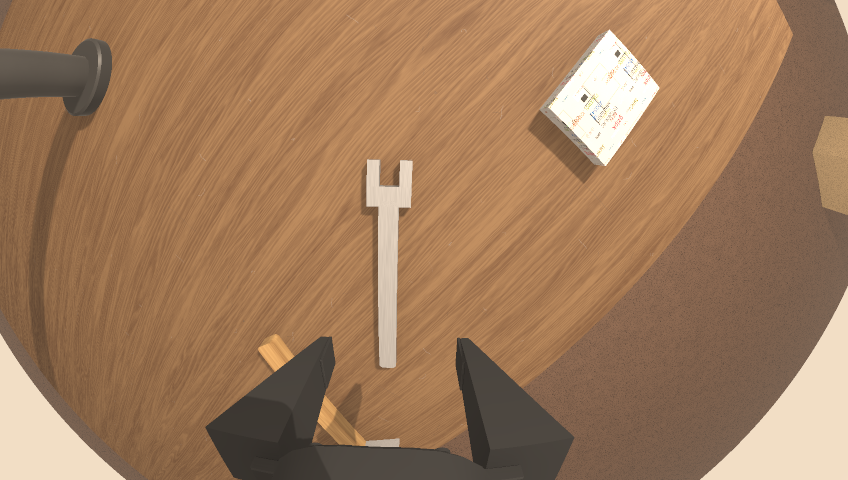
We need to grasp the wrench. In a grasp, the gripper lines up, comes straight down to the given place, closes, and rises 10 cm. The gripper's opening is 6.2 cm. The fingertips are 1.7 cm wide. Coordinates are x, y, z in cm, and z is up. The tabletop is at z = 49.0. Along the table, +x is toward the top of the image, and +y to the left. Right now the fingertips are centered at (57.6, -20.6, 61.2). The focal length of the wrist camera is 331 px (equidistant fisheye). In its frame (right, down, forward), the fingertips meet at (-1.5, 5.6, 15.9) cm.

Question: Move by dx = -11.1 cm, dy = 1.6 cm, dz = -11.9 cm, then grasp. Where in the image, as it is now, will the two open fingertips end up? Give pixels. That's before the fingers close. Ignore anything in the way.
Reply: (357, 372) and (420, 373)

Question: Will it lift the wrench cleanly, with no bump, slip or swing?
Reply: No

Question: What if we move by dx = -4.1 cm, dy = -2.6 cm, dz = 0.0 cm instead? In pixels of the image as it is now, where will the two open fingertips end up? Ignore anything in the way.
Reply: (388, 408) and (496, 405)

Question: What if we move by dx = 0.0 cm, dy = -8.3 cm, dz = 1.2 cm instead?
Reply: (501, 361) and (609, 349)

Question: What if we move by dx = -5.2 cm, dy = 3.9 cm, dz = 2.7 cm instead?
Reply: (271, 445) and (381, 456)

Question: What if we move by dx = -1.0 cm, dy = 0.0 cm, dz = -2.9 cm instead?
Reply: (345, 336) and (449, 337)
